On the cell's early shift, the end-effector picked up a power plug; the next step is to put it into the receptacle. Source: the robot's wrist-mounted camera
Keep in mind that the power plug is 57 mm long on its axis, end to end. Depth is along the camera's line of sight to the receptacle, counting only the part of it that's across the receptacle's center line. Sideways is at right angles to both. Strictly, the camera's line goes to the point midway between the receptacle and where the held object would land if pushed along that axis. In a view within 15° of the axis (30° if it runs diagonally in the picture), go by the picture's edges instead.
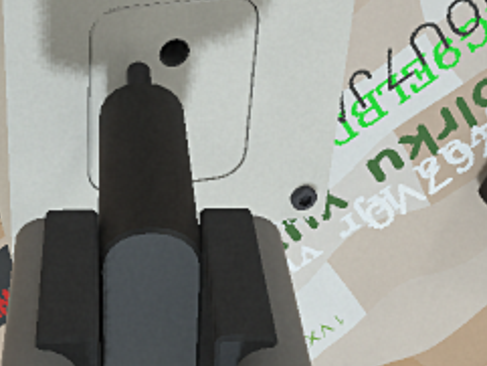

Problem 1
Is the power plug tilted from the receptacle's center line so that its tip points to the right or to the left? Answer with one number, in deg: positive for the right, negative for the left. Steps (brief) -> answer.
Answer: Tip at (138, 116)
50 mm back along its center line: (148, 300)
If it were straight, that would be at (233, 295)
The difference has a component of 76.3 px to the left
At about 6.98 px/mm, that's 76.3 / 6.98 = 10.9 mm
Its rear end leans asin(10.9 / 50) = 13° that way, so its tip points to the right
Final answer: 13
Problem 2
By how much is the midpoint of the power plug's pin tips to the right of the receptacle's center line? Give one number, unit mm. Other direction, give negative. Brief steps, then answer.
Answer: Tip at (138, 116), receptacle at (172, 98)
Gap along the axis ≈ 0.7 mm
Pushed straight in, it lands at (137, 114)
Its miss has a component of 38.4 px to the left
Scale that way ≈ 5.44 px/mm
Offset = 38.4 / 5.44 = 7.1 mm
Final answer: -7.1
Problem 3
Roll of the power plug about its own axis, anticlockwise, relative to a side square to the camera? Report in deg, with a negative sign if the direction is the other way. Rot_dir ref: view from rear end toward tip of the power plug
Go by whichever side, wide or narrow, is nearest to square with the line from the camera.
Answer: -3
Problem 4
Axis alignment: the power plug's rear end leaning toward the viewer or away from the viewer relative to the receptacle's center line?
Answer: Toward
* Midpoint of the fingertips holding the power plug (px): (147, 280)
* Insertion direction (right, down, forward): [-0.25, -0.48, 0.84]
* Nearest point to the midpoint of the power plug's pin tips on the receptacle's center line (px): (173, 100)
